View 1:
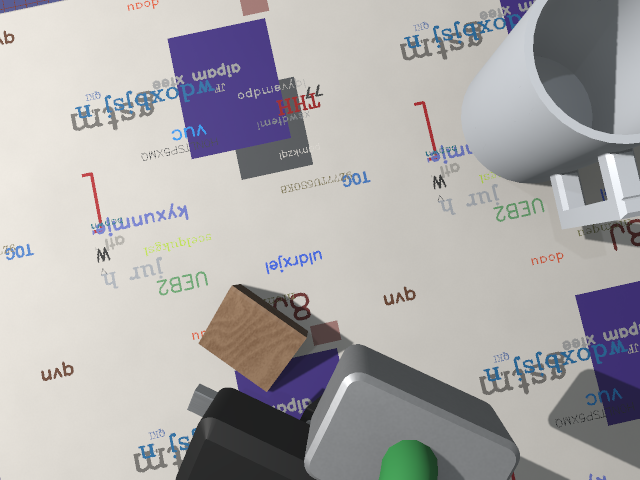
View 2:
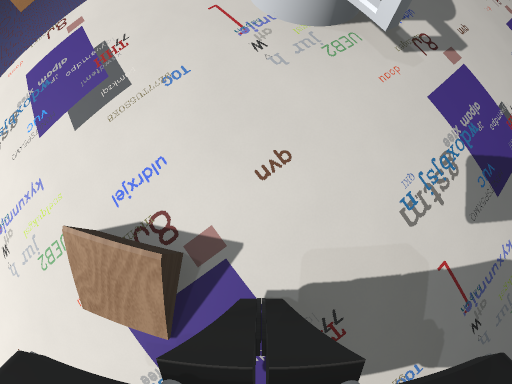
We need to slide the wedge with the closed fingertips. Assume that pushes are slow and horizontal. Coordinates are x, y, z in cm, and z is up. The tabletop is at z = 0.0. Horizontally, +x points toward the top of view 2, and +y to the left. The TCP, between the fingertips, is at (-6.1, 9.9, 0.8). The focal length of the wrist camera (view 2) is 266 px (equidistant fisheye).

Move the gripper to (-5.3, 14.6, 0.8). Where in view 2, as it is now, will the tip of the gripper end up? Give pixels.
(143, 279)

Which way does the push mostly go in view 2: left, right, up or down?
left

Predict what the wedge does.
It slides along with almost no turn.
